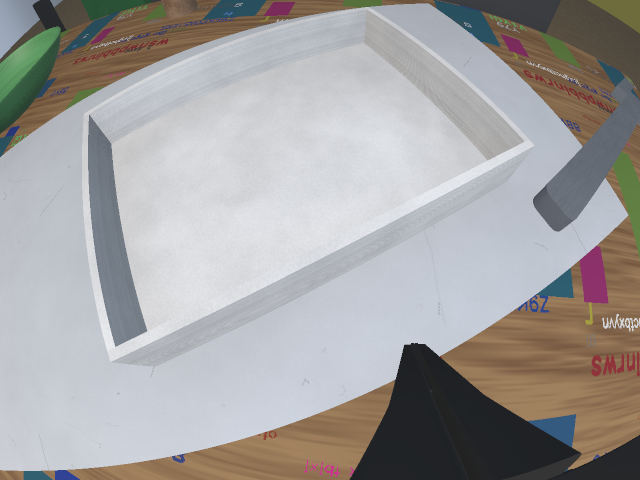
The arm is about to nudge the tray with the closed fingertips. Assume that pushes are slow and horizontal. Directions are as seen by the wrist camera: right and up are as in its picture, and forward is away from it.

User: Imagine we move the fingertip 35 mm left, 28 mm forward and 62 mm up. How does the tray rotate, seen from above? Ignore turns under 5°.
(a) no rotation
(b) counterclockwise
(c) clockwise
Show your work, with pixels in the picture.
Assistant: The push goes from (412, 350) to (317, 188).
In the picture, it goes mostly up.
The center of mass is at (282, 138).
The push's line passes through the center of mass.
Pushing up, through the center of mass, slides it with almost no turn.
Answer: a
